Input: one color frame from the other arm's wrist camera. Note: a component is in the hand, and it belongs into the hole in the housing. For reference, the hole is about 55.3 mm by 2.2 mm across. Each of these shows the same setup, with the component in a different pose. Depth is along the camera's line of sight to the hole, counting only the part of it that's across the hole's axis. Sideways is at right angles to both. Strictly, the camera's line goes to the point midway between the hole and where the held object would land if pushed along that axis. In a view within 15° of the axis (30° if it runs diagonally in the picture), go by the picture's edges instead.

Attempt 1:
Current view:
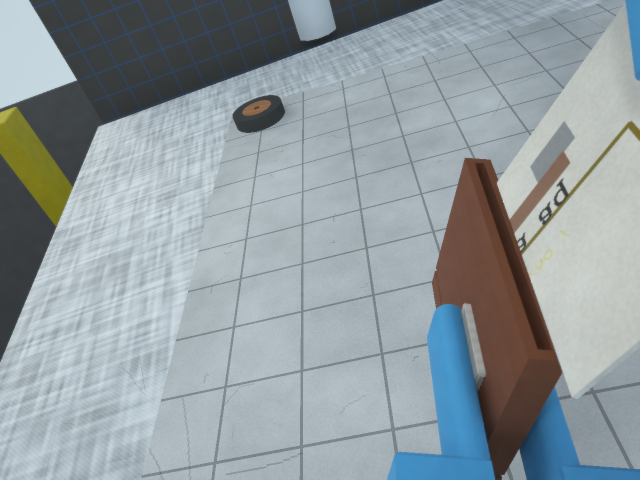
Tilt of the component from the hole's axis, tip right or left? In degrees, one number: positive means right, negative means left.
-16
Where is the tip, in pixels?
x=527, y=267
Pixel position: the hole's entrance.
x=505, y=237
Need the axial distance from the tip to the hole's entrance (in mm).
2.9 mm

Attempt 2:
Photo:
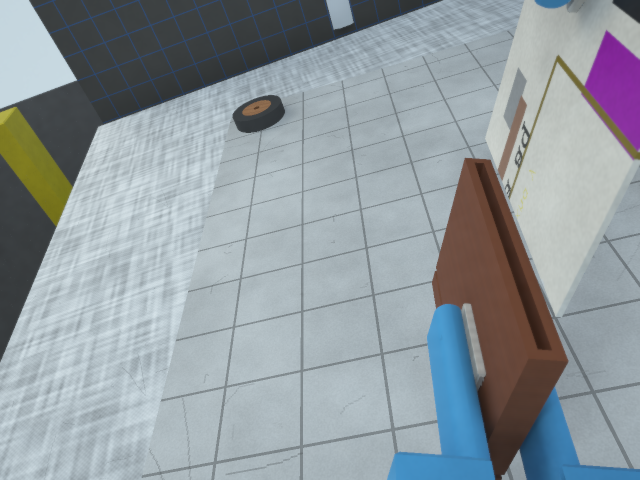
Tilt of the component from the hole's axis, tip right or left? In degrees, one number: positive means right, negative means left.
0
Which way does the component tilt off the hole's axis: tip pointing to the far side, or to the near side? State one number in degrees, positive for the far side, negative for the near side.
0
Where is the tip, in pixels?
x=515, y=209
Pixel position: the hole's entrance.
x=505, y=237
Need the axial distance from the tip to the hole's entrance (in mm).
6.6 mm

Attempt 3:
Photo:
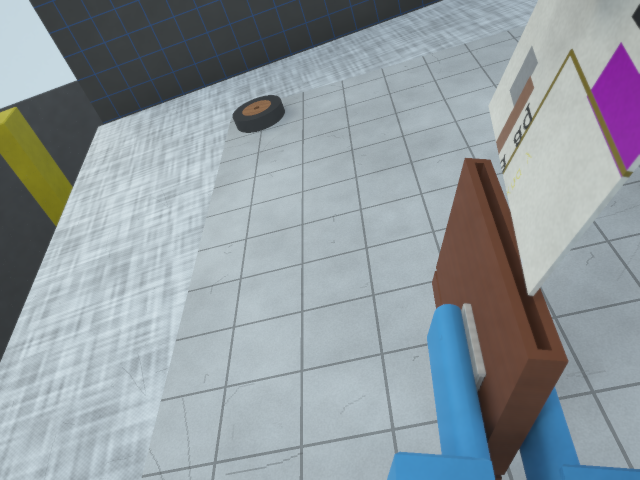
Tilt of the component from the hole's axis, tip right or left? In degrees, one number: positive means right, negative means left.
-9
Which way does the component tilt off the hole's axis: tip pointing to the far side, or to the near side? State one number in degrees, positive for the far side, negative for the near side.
6
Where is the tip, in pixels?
x=506, y=185
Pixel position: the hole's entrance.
x=505, y=237
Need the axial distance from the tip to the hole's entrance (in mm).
6.4 mm

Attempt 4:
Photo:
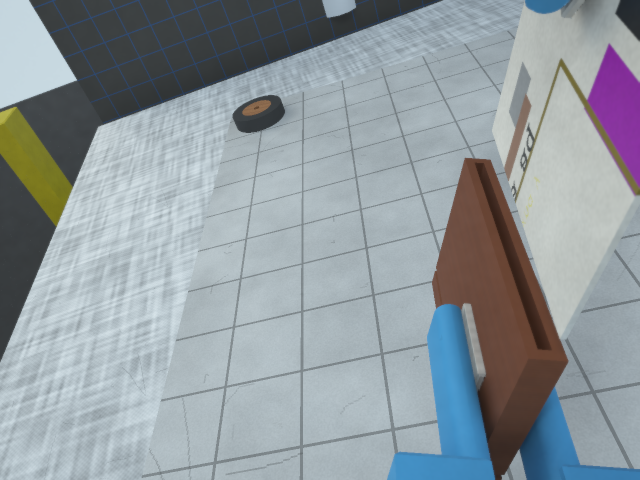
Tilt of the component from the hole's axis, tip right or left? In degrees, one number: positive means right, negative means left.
1
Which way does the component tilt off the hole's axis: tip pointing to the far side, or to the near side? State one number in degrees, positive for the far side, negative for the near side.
6
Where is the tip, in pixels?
x=521, y=214
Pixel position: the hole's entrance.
x=505, y=237
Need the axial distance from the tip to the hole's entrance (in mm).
8.1 mm

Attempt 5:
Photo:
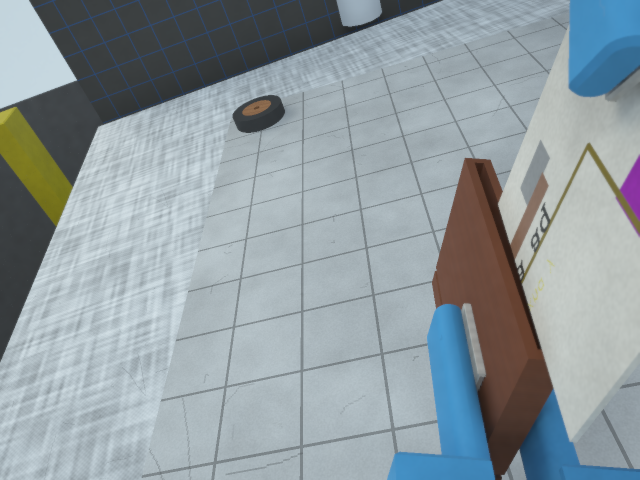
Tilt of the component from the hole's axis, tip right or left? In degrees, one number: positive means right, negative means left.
-3
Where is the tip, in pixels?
x=527, y=296
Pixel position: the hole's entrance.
x=505, y=237
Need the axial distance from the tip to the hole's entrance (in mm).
0.2 mm

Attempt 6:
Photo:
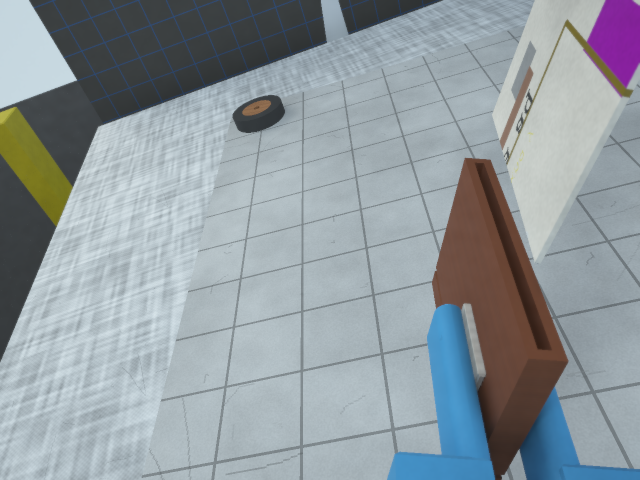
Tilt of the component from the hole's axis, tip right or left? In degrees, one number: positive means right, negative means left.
-4
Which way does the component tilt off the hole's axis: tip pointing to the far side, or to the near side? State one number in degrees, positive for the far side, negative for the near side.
-3
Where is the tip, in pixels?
x=510, y=174
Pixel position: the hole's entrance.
x=505, y=237
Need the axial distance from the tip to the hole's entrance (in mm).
10.2 mm

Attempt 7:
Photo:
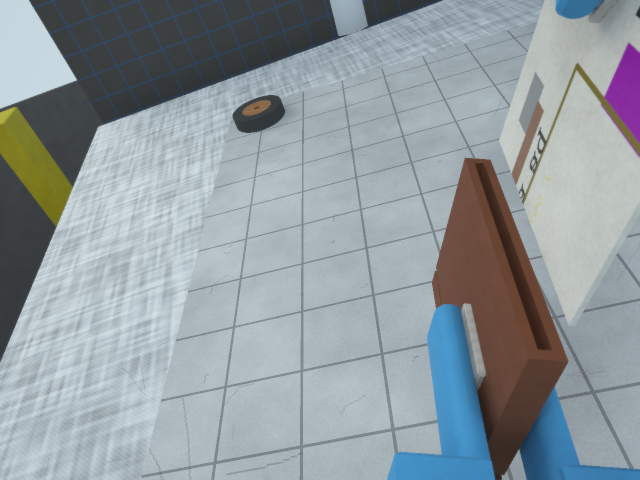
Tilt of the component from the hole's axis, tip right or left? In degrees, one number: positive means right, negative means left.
-1
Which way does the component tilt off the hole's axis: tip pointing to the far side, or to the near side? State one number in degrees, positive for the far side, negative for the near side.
1
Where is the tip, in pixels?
x=528, y=215
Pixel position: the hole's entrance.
x=505, y=237
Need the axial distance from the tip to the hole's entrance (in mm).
5.8 mm

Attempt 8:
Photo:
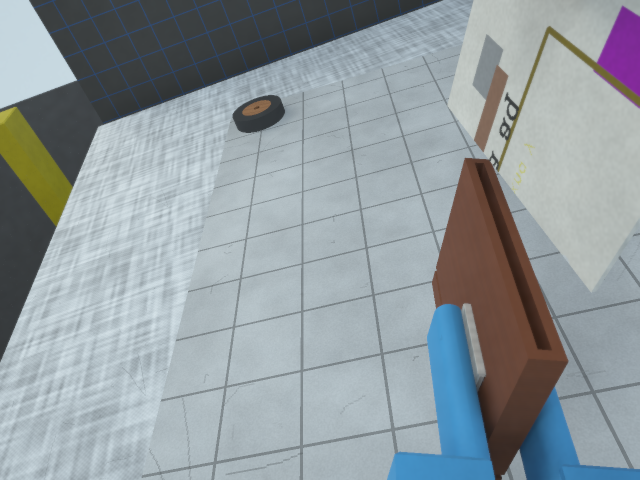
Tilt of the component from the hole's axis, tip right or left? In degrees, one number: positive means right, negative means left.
-2
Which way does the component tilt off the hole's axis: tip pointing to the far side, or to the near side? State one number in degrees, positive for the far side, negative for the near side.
5
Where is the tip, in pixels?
x=507, y=182
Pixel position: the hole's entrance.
x=505, y=237
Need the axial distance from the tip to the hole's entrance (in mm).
10.7 mm
